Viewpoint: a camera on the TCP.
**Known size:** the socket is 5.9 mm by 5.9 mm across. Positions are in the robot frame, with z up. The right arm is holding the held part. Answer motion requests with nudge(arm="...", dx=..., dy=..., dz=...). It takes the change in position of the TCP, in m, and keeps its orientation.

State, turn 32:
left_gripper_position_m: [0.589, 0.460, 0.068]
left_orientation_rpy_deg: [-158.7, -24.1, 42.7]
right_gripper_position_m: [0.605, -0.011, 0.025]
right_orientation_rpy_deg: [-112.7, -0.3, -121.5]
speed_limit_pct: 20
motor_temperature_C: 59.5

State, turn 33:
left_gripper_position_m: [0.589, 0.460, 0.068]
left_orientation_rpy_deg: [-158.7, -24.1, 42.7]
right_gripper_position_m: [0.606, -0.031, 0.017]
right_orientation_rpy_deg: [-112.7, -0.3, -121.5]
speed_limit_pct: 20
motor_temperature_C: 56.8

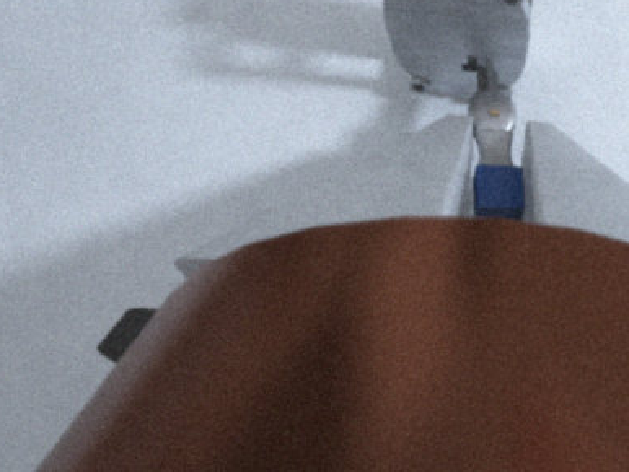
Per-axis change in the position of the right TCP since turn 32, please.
[0.001, -0.020, -0.008]
